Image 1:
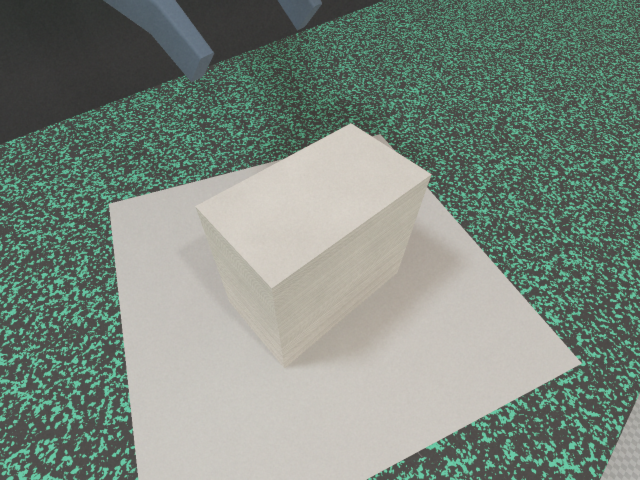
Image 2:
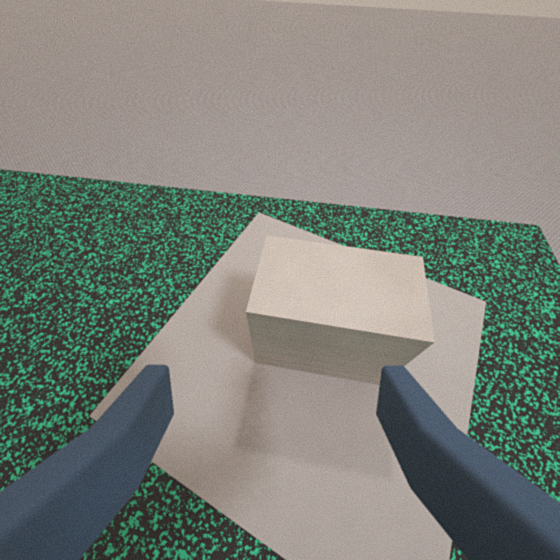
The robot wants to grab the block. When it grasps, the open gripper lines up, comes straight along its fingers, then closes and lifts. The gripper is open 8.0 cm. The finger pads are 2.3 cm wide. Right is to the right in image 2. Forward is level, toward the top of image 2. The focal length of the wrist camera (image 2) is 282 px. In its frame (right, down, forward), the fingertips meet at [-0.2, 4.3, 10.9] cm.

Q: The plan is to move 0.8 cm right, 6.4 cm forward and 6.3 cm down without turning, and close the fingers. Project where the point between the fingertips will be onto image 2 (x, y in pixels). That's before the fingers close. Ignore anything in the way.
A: [287, 316]

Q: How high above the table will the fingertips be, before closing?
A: 8.1 cm

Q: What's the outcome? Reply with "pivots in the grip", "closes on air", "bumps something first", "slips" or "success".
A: bumps something first

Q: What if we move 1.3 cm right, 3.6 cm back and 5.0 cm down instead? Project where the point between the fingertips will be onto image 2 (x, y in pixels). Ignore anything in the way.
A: [303, 497]

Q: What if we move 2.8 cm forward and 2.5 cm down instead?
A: [276, 346]
